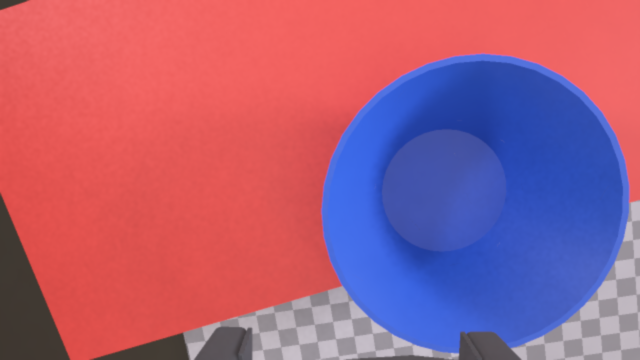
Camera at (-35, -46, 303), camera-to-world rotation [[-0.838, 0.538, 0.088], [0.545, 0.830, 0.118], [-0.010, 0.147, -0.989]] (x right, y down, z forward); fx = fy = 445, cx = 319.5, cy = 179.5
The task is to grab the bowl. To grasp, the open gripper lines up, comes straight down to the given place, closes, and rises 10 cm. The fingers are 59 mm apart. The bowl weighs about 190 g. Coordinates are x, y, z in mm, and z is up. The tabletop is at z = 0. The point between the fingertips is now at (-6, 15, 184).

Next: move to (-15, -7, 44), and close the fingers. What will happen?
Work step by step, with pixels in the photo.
Open fingertips: (282, 186) and (381, 188)
Their height above the table: 44 mm
Way in: clear.
The fingers overlap it by 23 mm from their tips.
Width at the pads: 16 mm
Once gripped, the pads press on it about 25° from head-on.
Weight: about 190 g
Center of mass: (454, 198), 75 mm horizontally from the middle of where it's gripped
That's more twist than the pads can resist.
Answer: It swings in the fingers, since they grip too far from its center of mass.

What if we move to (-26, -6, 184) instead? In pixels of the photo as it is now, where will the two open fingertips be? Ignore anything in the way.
(269, 251) and (482, 254)

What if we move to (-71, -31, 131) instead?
(347, 94) and (503, 96)
